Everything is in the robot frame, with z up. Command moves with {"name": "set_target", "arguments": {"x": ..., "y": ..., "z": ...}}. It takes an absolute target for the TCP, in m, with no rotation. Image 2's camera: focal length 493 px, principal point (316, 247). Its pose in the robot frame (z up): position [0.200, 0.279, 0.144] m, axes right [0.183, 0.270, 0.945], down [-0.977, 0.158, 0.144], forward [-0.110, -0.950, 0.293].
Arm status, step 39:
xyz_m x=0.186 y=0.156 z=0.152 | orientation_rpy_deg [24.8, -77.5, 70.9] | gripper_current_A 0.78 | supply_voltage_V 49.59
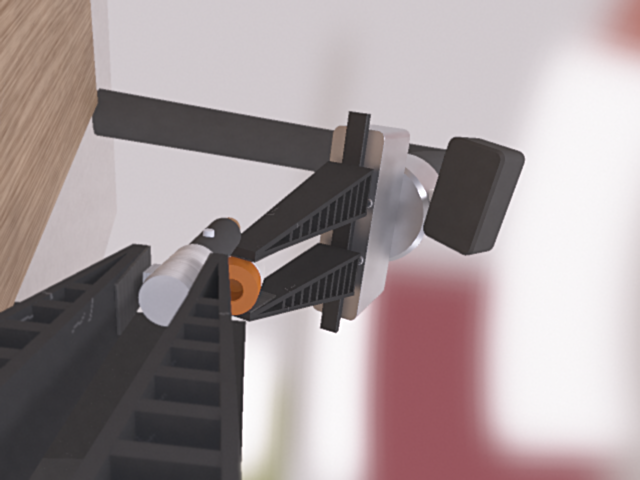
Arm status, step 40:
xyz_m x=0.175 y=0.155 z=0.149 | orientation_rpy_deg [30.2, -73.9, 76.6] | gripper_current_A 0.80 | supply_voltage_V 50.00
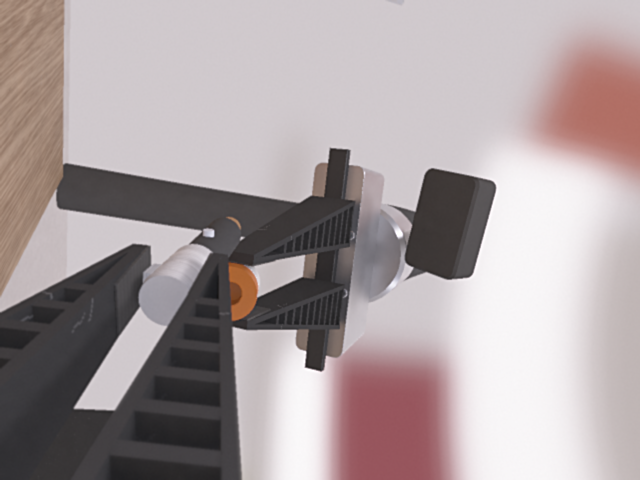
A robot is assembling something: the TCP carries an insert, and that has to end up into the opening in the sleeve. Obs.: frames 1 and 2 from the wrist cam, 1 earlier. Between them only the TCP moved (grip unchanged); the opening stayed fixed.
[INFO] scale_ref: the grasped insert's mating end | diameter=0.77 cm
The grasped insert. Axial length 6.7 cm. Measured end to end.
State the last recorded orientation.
[30.2, -73.9, 76.6]
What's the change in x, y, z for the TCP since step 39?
x=-0.011 y=-0.001 z=-0.003
